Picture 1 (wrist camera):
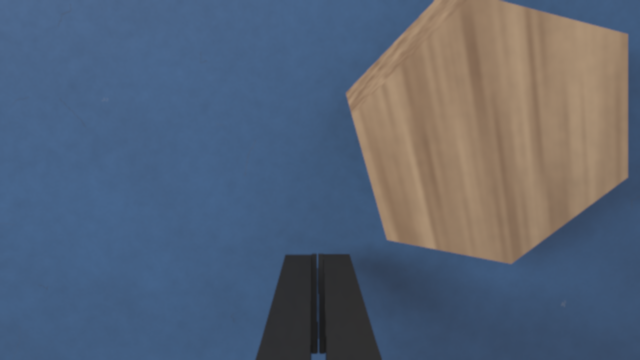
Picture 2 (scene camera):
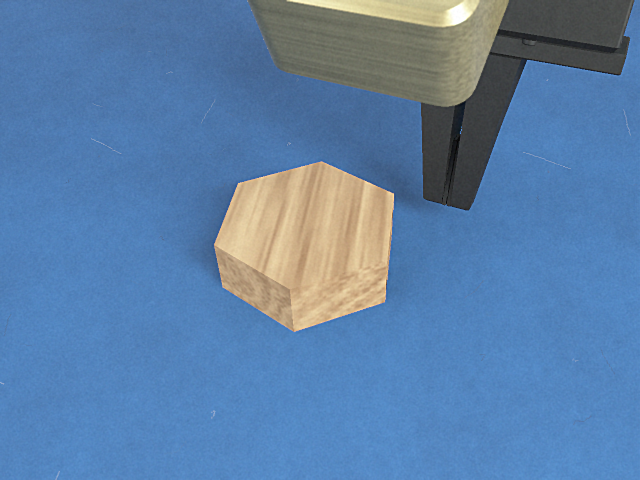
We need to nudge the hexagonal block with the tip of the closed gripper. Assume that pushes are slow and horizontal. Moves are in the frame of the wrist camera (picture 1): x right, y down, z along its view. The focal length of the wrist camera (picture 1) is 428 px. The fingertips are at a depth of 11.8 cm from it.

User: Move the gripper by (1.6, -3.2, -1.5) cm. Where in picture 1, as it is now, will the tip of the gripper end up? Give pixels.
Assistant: (381, 140)

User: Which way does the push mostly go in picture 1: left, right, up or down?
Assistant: up

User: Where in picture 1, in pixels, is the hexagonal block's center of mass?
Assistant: (478, 132)

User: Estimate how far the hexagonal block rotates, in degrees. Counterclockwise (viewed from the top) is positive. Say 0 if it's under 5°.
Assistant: -16

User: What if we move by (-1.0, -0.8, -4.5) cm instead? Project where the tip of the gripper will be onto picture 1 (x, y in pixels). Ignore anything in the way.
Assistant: (254, 263)

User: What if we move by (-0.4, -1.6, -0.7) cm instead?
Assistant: (300, 204)
